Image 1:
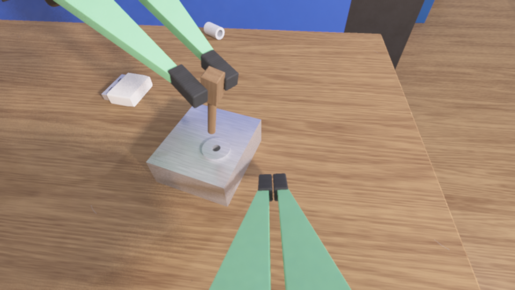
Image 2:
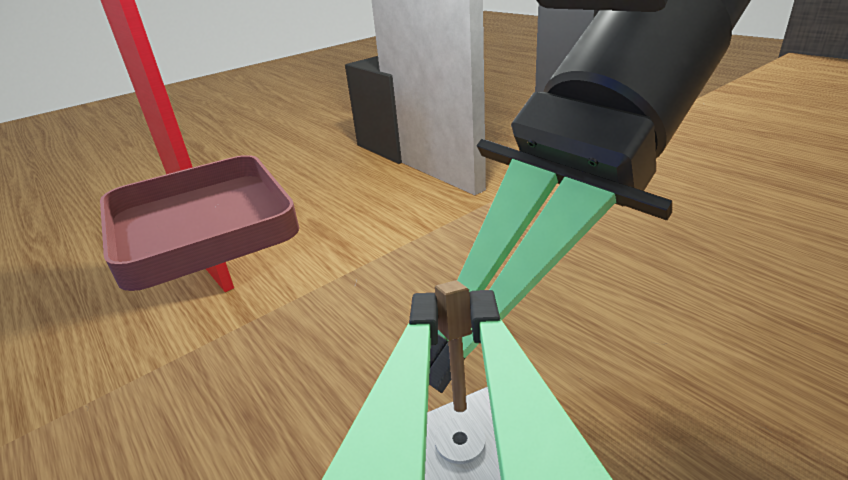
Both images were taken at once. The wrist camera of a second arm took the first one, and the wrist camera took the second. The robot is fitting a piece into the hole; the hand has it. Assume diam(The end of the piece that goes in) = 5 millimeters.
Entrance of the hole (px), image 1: [216, 148]
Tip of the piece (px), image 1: [211, 131]
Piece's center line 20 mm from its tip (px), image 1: [212, 111]
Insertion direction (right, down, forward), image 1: [0.02, 0.66, 0.75]
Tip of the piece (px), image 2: [460, 409]
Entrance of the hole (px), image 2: [459, 438]
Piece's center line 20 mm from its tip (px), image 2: [456, 361]
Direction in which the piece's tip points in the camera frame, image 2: [0.08, 0.95, 0.31]
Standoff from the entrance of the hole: 16.9 mm
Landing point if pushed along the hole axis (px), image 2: [462, 438]
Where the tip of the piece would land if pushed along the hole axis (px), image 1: [215, 148]

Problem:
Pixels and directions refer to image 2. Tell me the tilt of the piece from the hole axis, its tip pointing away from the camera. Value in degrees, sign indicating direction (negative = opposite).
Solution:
-13.9

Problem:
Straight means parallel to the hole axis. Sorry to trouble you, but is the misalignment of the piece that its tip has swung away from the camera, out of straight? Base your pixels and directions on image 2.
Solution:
No
